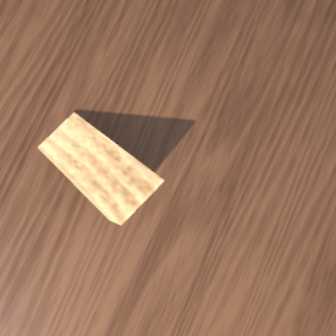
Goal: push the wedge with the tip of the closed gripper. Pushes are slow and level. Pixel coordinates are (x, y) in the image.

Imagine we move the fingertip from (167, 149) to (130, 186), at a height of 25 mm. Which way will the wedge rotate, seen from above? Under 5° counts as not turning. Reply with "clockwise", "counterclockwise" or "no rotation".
clockwise
